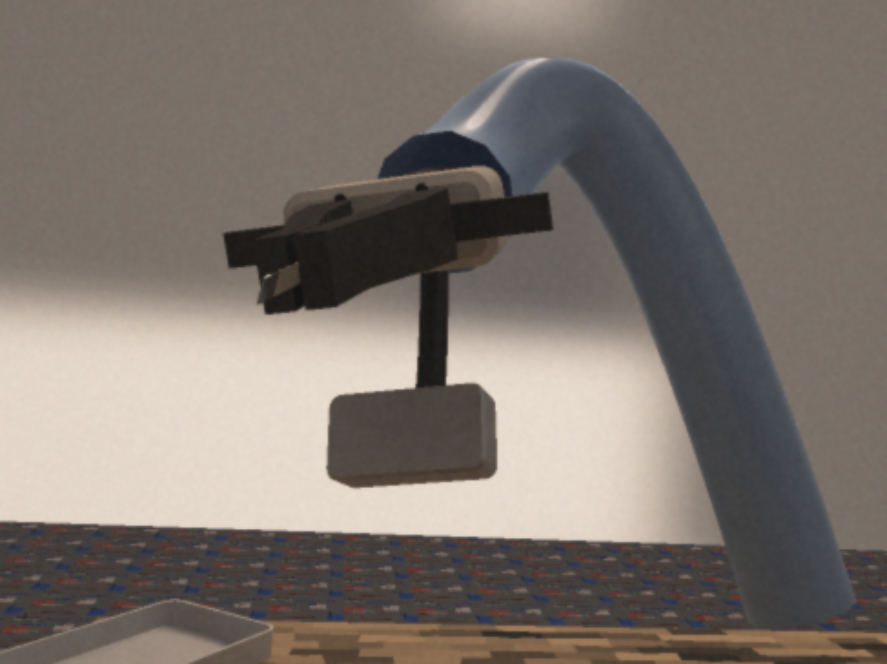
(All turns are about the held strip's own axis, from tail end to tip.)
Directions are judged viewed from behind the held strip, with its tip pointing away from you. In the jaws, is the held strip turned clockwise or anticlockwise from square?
Anticlockwise
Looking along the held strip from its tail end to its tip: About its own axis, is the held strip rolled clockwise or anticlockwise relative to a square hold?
Anticlockwise
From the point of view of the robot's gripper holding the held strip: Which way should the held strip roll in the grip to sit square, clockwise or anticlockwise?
Clockwise
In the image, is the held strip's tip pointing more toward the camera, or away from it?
Toward
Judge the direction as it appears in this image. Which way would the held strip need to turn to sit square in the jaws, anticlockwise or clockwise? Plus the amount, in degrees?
Anticlockwise, 25.0°
